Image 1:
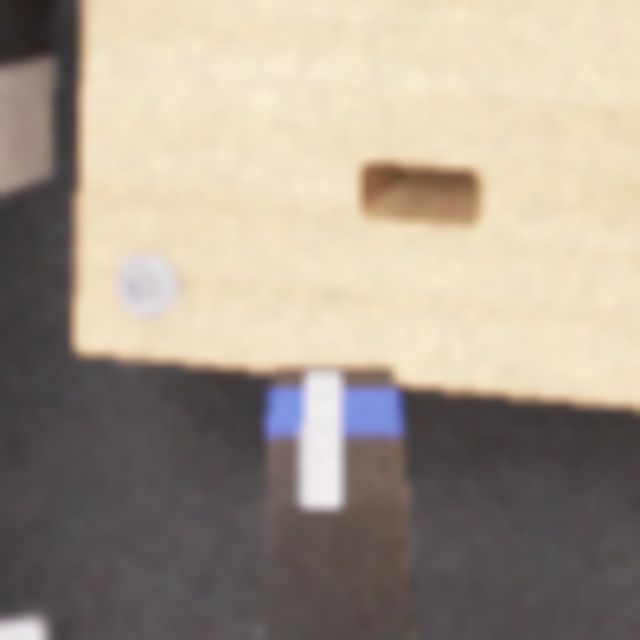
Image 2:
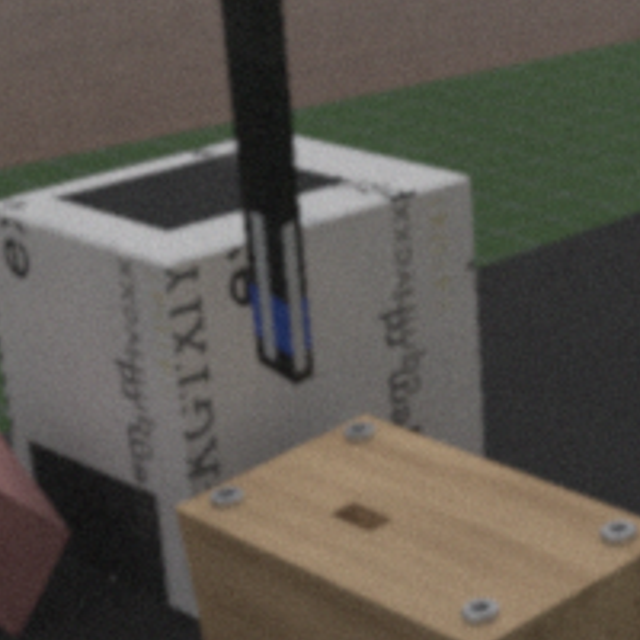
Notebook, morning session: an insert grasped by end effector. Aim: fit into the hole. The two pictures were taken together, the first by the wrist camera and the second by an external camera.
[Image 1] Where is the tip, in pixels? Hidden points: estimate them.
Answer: (334, 388)

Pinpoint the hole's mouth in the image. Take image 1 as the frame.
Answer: (419, 194)

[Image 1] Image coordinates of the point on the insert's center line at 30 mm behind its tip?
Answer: (337, 576)

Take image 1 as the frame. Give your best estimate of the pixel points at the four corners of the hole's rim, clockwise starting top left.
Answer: (359, 158), (483, 168), (481, 230), (357, 219)

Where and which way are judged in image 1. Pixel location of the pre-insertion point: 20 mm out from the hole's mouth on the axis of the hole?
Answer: (362, 259)

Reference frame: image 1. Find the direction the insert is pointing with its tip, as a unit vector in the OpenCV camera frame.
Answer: [0.00, -0.12, 0.99]

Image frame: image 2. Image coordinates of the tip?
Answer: (286, 370)

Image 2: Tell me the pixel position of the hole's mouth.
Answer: (361, 516)

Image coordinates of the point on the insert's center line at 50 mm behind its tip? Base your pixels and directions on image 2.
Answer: (252, 15)

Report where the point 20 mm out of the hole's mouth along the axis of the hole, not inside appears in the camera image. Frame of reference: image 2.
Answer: (338, 384)

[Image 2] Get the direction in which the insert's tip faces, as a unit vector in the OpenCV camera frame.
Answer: [0.02, 0.75, 0.66]

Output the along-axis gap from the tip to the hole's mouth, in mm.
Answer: 25 mm

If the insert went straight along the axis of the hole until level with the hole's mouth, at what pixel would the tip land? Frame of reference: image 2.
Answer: (317, 537)

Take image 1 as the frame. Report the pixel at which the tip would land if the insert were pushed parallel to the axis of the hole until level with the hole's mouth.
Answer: (408, 293)

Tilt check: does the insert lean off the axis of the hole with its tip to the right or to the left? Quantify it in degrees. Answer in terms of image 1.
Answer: Left, 13 degrees

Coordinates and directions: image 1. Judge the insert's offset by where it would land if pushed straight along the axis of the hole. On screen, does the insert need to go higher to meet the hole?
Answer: Yes

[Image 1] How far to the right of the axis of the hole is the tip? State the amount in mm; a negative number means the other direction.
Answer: -1

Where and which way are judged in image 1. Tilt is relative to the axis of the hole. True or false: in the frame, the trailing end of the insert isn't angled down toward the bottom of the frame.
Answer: False

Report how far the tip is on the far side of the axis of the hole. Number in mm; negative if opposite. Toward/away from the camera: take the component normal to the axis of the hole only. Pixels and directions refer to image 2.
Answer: -4

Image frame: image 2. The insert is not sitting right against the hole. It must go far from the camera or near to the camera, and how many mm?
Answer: Far from the camera, by 4 mm.
